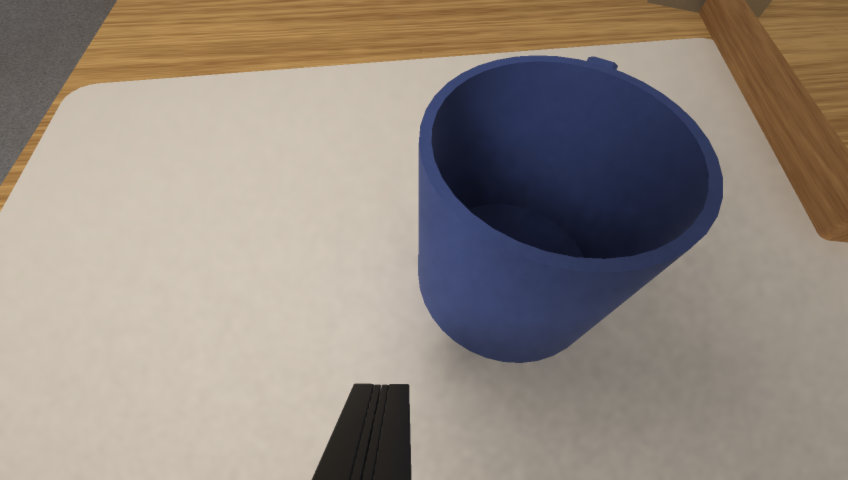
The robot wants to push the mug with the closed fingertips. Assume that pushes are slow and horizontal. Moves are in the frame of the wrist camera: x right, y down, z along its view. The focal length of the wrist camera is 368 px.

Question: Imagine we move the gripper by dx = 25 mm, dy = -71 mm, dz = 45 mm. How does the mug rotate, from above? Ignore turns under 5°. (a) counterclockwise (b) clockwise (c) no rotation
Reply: b

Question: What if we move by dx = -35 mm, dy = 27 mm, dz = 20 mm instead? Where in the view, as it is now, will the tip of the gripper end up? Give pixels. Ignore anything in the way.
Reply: [281, 468]

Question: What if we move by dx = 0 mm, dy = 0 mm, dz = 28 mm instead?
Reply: [390, 375]
